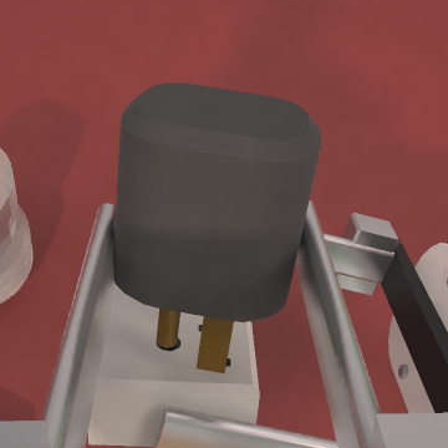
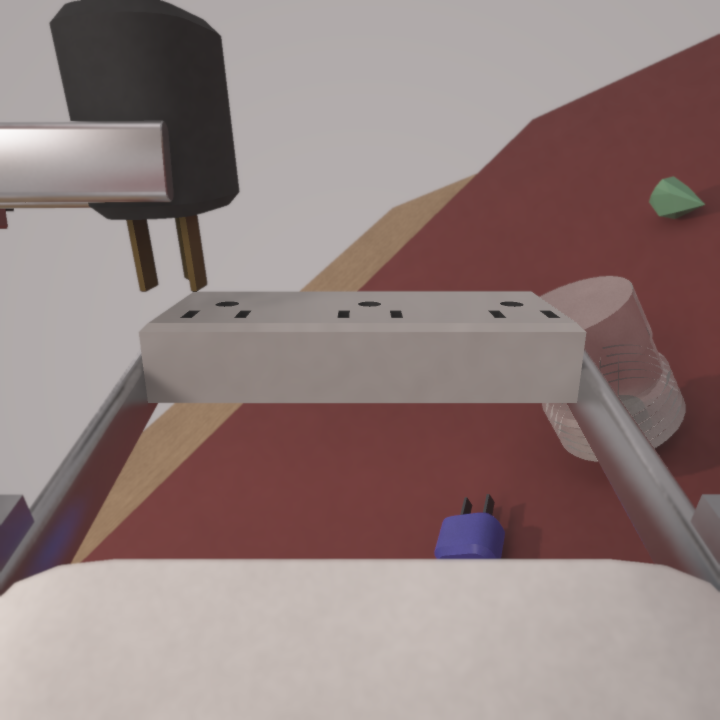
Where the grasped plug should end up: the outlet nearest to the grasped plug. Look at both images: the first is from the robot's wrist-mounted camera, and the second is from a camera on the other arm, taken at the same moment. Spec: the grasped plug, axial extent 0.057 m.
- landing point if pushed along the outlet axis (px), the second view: [186, 308]
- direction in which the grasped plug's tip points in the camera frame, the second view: [0.04, 0.93, 0.37]
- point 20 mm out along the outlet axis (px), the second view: [215, 227]
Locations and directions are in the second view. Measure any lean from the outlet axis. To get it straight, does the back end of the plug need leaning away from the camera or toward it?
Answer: Away from the camera
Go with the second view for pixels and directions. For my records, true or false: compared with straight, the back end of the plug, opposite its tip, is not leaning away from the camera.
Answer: True
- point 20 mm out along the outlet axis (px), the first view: [197, 274]
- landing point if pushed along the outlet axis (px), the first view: [190, 368]
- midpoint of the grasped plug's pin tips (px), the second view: [184, 283]
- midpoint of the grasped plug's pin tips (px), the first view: [191, 346]
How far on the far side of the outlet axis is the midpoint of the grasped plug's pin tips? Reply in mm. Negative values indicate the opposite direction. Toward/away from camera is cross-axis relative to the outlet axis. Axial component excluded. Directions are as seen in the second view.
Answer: 3
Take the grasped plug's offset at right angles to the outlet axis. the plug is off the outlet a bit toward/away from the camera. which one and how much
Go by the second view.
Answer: away, 3 mm
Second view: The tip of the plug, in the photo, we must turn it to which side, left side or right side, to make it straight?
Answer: left
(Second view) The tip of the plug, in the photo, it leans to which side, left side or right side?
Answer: right
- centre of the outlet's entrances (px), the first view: [192, 343]
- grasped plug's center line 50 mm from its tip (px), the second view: [146, 55]
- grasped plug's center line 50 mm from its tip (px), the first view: [219, 145]
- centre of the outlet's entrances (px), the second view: [221, 309]
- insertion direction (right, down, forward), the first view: [-0.06, 0.88, 0.47]
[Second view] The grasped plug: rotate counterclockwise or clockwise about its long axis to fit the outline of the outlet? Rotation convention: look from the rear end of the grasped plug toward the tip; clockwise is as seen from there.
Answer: counterclockwise
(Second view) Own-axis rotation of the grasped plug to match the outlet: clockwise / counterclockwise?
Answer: counterclockwise
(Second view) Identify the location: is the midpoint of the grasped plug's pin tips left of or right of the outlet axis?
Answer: left
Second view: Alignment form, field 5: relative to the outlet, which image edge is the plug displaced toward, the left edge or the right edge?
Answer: Left edge
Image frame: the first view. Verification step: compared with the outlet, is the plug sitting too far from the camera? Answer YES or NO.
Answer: NO
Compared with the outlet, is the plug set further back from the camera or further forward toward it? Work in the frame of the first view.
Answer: Further forward
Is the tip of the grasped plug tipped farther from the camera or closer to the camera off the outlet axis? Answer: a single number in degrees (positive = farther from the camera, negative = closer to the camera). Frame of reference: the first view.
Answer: 2
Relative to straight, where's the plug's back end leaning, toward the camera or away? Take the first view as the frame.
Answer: It's leaning toward the camera.
